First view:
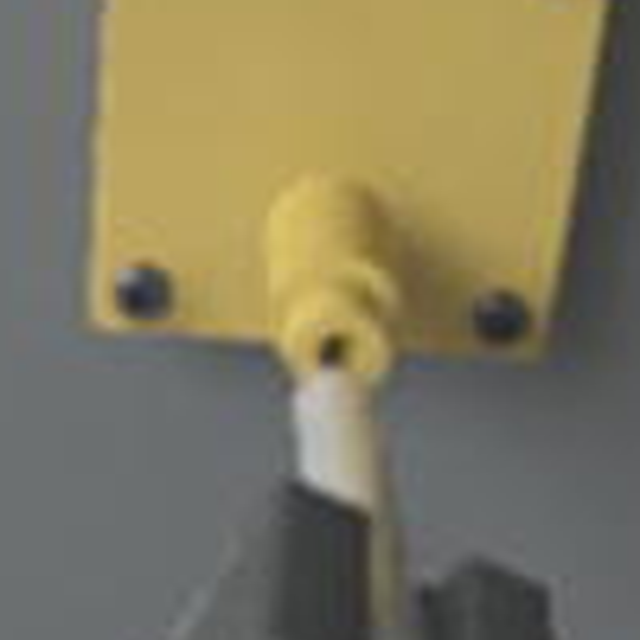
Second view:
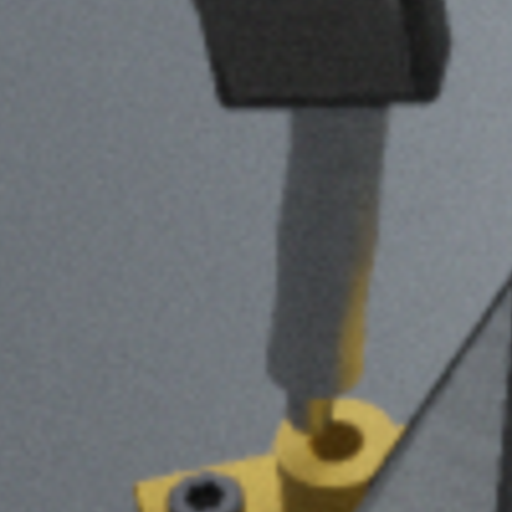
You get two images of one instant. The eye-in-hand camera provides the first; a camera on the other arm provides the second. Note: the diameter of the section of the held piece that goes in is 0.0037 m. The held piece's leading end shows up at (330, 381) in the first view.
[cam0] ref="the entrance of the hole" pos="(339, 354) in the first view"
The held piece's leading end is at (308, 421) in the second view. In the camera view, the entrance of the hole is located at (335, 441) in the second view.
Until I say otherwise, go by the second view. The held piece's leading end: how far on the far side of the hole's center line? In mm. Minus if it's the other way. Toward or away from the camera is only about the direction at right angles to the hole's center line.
0.5

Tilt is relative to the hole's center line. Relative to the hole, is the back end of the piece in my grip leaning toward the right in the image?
Yes

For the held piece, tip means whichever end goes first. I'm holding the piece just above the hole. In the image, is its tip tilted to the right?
No
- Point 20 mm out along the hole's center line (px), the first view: (349, 475)
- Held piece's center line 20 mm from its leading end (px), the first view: (347, 478)
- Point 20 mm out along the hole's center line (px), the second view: (318, 248)
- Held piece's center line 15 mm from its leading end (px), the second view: (323, 275)
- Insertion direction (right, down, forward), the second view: [0.01, 0.80, 0.60]
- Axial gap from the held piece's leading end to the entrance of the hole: 2.0 mm
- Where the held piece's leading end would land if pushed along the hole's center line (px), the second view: (310, 440)
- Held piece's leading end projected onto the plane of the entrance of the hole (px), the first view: (329, 370)

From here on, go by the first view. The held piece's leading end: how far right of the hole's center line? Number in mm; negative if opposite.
-1.1

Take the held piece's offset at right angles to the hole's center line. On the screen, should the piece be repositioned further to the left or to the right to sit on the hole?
It should be repositioned further to the right.
